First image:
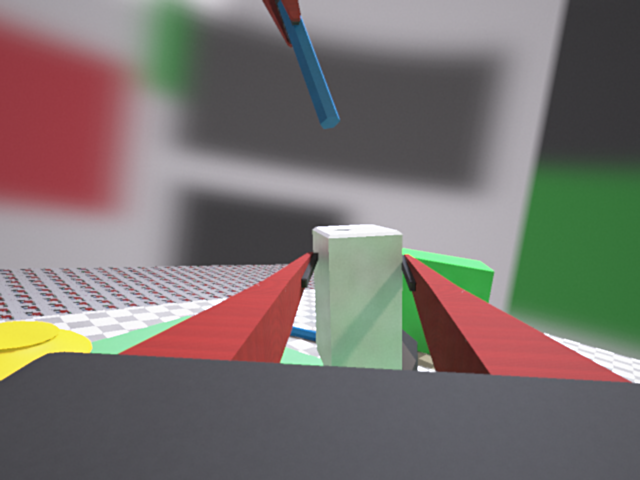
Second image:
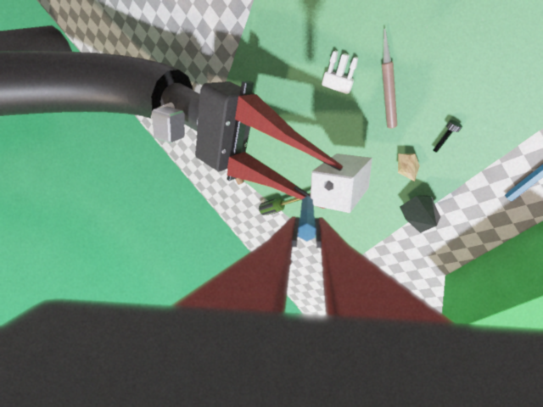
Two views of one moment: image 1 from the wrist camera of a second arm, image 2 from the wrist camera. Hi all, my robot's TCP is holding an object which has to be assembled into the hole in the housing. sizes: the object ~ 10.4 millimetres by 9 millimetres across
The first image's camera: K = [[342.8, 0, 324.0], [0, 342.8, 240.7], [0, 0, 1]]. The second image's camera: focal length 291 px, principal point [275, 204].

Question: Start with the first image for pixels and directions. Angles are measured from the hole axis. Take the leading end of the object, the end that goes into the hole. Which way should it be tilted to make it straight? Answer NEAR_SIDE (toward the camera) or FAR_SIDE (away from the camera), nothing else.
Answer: FAR_SIDE

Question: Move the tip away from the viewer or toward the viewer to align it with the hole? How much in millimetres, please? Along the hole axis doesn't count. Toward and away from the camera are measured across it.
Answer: 0.5 mm toward

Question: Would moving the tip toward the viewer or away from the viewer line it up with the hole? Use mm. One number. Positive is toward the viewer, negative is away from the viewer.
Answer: +0.5

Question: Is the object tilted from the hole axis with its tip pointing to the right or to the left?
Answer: right

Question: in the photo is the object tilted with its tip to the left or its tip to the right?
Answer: right
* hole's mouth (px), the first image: [342, 230]
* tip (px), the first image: [330, 122]
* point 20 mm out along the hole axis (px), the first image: [341, 189]
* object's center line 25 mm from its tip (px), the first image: [314, 80]
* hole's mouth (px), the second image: [328, 185]
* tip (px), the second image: [307, 202]
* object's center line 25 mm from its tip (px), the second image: [307, 210]
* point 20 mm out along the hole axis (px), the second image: [320, 193]
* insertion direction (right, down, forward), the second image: [0.50, -0.38, 0.78]
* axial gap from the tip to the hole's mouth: 52.1 mm
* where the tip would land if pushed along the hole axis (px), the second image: [330, 181]
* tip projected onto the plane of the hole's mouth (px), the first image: [333, 230]
